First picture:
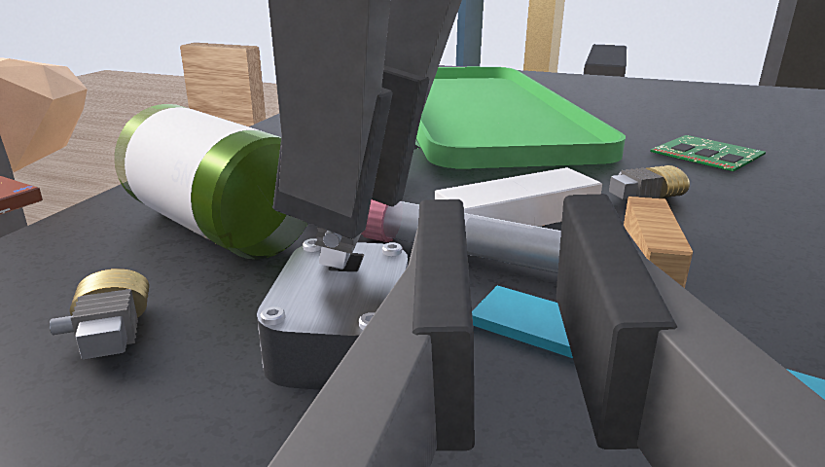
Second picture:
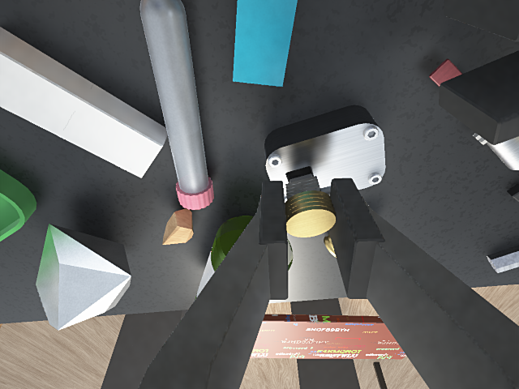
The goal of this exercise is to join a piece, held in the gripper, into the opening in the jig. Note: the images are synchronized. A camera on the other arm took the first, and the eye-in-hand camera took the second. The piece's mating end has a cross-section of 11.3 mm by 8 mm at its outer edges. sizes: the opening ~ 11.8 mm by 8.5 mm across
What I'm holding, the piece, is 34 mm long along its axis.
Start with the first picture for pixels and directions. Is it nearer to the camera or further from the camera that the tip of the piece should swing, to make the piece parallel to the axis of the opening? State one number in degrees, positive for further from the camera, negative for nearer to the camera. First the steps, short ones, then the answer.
If it were straight, the piece would be seen about 63° from end-on
It's seen about 60° from end-on
Its tail end leans 63 - 60 = 3° nearer to the camera, so its tip points further from the camera
Answer: -3

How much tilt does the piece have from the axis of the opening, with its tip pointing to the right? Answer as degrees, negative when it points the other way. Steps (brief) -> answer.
Tip at (335, 258)
10 mm back along its center line: (340, 230)
If it were straight, that would be at (333, 229)
The difference has a component of 6.4 px to the right
At about 3.27 px/mm, that's 6.4 / 3.27 = 2.0 mm
Its tail end leans asin(2.0 / 10) = 12° that way, so its tip points to the left
Answer: -12

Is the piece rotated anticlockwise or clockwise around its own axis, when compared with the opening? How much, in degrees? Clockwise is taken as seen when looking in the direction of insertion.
1 deg clockwise

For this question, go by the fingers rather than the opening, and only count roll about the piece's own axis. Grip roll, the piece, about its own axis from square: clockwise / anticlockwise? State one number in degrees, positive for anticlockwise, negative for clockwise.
15

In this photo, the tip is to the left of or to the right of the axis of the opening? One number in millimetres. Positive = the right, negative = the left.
-3.6

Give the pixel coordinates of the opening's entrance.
(346, 261)

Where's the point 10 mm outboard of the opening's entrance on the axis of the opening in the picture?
(345, 233)

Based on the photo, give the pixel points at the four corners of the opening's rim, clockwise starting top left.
(337, 252), (363, 254), (356, 271), (329, 269)

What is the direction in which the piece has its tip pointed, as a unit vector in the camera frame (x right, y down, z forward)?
[-0.21, 0.88, 0.43]

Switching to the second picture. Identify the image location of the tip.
(302, 183)

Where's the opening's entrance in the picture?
(300, 176)

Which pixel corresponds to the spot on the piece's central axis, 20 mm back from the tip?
(306, 204)

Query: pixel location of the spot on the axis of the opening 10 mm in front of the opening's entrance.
(302, 189)

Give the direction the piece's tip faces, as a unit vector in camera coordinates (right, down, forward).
[0.04, -0.51, 0.86]

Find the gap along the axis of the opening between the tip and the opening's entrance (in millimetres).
0.9

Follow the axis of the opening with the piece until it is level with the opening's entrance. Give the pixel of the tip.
(302, 182)

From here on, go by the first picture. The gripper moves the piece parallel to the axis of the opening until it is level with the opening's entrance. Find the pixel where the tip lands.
(335, 261)

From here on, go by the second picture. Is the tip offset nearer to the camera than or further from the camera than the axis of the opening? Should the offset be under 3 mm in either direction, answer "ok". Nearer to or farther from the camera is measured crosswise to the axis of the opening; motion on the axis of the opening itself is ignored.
Further

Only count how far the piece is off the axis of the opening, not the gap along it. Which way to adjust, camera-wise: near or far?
Near.
